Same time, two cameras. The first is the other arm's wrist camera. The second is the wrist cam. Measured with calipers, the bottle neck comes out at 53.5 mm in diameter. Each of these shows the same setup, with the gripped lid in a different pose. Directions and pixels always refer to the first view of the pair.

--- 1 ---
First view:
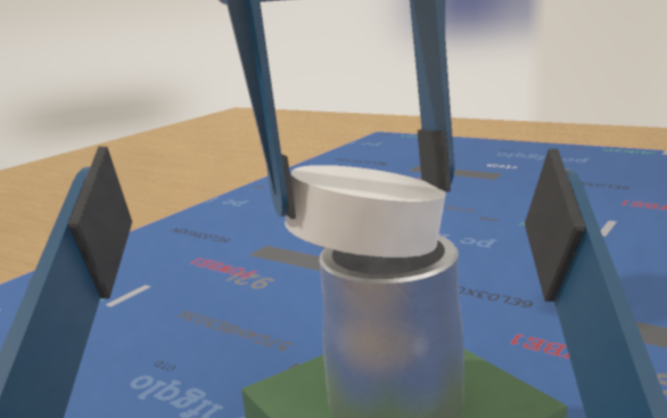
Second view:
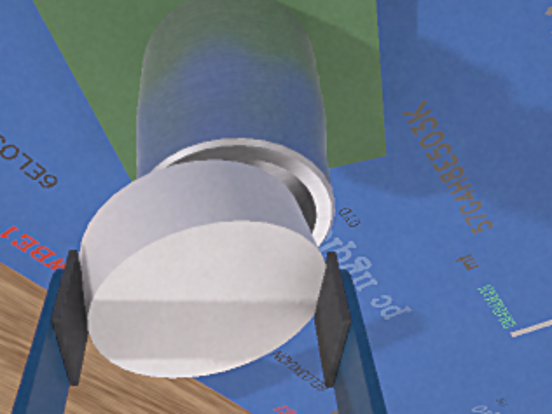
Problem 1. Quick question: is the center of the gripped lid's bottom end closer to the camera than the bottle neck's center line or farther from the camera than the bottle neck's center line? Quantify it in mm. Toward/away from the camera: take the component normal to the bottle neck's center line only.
Closer, 3.7 mm
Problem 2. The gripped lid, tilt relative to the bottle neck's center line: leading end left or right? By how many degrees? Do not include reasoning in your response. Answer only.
Left, 12°
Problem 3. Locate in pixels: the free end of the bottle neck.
(387, 251)
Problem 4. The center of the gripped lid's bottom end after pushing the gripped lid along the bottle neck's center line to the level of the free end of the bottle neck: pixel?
(362, 256)
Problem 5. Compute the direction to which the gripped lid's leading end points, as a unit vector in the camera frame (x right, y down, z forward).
[-0.13, 0.96, 0.24]

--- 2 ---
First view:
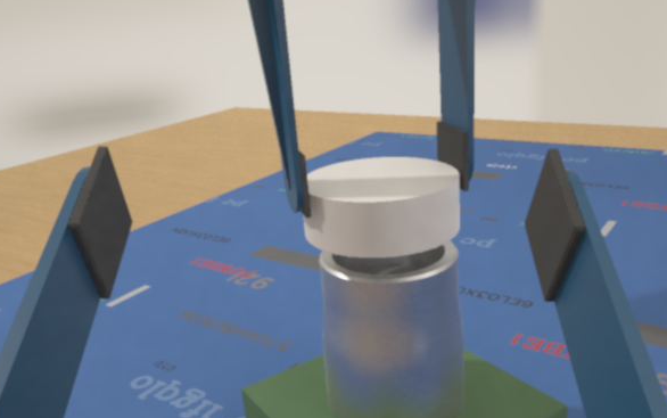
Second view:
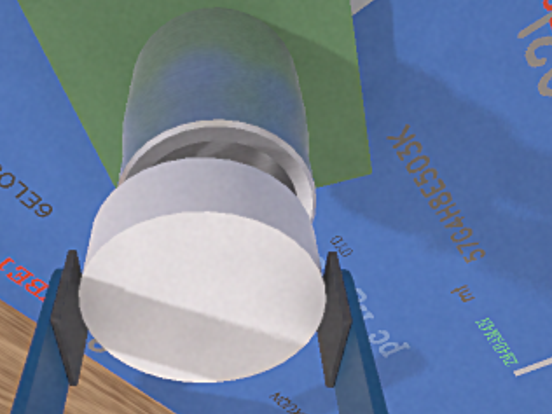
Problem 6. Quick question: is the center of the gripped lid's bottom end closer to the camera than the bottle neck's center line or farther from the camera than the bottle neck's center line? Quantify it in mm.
Closer, 5.0 mm
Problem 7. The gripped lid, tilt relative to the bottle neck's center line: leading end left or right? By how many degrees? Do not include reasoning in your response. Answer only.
0°
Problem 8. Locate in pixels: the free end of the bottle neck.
(387, 251)
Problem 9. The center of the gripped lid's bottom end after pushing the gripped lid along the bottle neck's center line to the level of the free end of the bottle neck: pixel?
(383, 256)
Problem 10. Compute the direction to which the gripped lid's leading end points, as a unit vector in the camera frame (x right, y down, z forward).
[0.08, 0.94, 0.33]

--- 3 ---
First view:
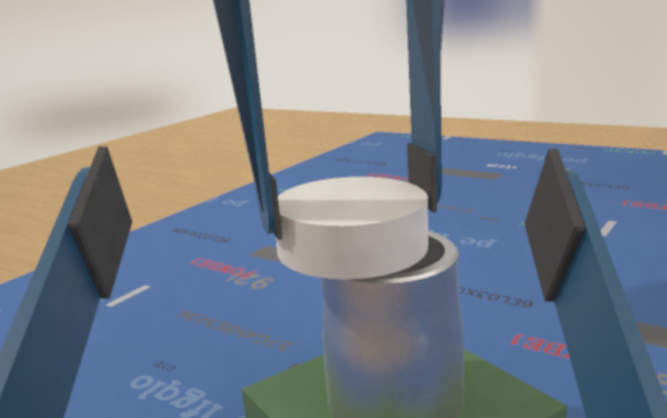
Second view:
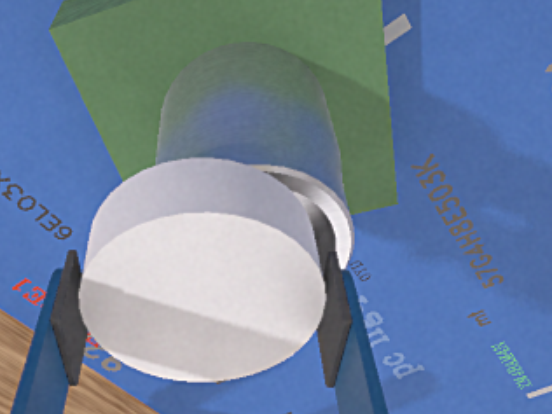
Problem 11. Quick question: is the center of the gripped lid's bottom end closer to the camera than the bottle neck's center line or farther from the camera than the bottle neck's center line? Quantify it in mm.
Closer, 1.7 mm
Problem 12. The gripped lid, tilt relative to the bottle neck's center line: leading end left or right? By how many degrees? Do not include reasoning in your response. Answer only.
Left, 1°
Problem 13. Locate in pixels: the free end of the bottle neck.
(387, 251)
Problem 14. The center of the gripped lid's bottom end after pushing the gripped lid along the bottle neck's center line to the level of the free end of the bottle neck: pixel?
(352, 254)
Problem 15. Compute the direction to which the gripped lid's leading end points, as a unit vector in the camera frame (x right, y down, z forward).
[0.06, 0.94, 0.34]

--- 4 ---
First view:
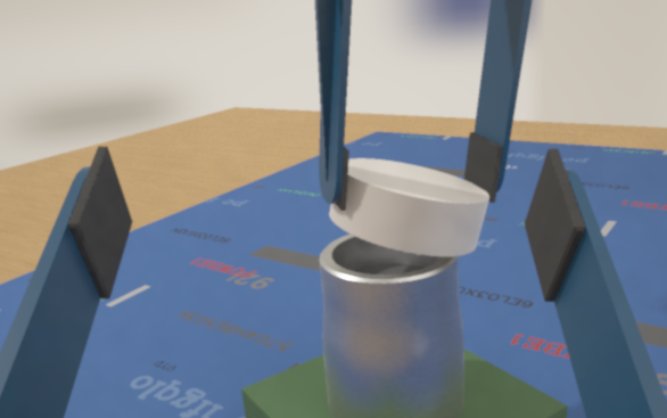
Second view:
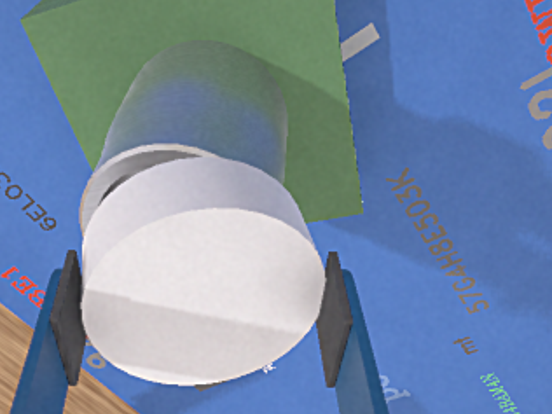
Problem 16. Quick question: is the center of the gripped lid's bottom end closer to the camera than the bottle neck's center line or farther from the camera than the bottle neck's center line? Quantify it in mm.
Farther, 2.8 mm
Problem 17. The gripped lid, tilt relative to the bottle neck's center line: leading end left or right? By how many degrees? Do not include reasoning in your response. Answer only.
Left, 15°
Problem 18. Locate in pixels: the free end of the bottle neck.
(387, 251)
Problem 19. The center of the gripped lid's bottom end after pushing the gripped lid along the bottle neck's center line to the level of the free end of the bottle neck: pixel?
(403, 247)
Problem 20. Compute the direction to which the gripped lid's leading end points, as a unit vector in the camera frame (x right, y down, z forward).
[-0.19, 0.94, 0.29]

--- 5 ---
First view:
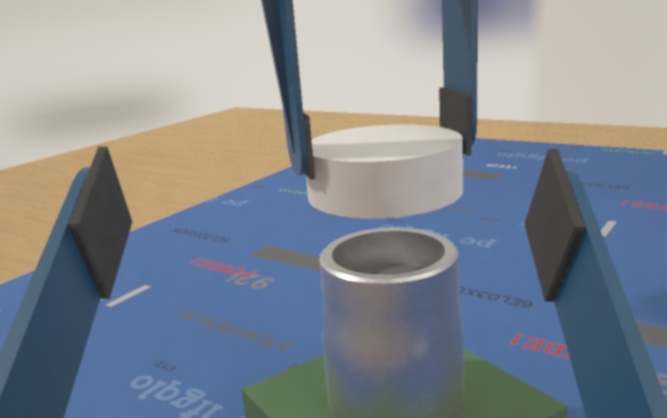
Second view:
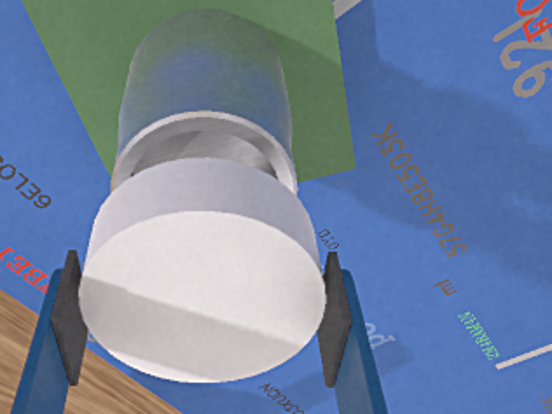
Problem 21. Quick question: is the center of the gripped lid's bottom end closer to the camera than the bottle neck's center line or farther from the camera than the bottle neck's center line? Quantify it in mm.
0.0 mm
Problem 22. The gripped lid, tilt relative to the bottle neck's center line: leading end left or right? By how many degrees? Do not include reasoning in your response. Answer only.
0°
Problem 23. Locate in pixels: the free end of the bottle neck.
(387, 251)
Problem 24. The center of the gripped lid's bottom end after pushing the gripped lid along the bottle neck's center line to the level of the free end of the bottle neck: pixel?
(387, 251)
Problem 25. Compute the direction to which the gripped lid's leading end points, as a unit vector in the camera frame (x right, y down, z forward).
[0.08, 0.94, 0.33]
